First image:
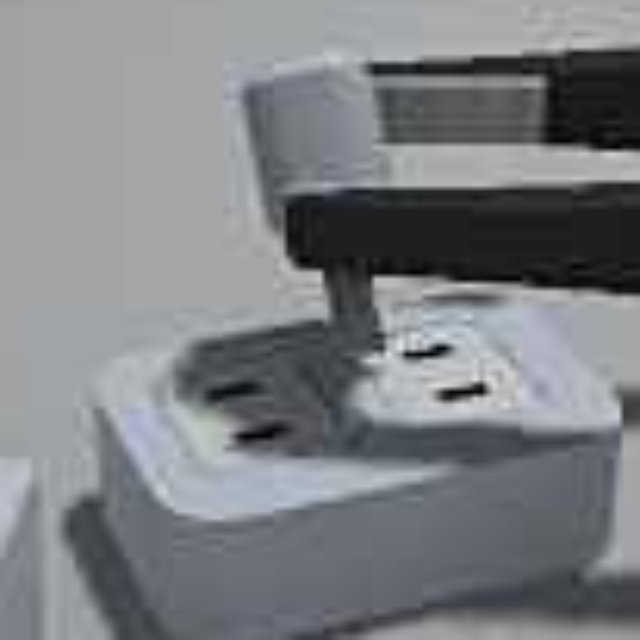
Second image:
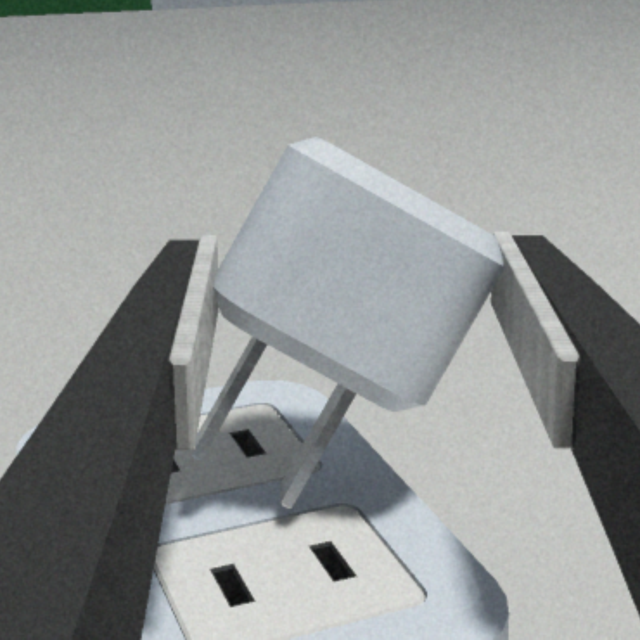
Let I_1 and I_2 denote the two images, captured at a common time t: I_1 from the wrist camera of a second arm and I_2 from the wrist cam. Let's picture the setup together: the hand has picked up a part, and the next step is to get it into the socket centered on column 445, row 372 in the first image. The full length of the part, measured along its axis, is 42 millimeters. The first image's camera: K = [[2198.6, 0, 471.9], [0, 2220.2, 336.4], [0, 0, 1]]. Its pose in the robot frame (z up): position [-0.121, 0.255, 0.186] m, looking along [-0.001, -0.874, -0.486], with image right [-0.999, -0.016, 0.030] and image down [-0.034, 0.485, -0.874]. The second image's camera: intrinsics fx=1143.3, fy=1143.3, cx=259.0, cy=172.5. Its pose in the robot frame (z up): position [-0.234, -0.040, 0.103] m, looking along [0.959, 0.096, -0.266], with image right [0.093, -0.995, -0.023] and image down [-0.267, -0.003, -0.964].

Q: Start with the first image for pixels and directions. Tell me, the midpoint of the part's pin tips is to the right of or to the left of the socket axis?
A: Left
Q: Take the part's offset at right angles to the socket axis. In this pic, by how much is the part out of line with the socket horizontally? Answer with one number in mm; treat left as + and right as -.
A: +11.9 mm
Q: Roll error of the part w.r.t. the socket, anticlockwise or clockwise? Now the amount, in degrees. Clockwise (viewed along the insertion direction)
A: 22 deg clockwise
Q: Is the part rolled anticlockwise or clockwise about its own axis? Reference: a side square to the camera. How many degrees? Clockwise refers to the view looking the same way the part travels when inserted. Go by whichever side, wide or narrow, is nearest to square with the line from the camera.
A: Can't tell exactly from this view: somewhere between 13 deg clockwise and 17 deg anticlockwise. I'd look again from closer, or from another side.
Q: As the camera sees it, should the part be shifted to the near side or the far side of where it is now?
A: the far side
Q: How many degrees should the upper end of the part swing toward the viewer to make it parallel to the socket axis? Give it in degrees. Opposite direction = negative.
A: +31
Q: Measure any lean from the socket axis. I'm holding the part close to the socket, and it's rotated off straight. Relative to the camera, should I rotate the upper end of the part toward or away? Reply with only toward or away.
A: toward
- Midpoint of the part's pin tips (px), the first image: (364, 356)
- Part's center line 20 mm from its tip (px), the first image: (336, 220)
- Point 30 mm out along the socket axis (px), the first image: (450, 189)
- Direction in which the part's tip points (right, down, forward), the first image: [0.21, 0.98, -0.02]
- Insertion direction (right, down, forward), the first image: [-0.03, 0.87, 0.49]
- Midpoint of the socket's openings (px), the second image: (282, 572)
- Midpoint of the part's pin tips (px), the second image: (240, 475)
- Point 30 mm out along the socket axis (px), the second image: (278, 338)
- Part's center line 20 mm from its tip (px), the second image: (317, 339)
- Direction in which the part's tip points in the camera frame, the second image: [-0.49, 0.87, 0.04]
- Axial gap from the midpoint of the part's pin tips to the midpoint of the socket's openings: 5.9 mm
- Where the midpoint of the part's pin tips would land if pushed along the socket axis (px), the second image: (241, 516)
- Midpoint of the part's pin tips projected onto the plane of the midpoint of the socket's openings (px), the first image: (364, 391)
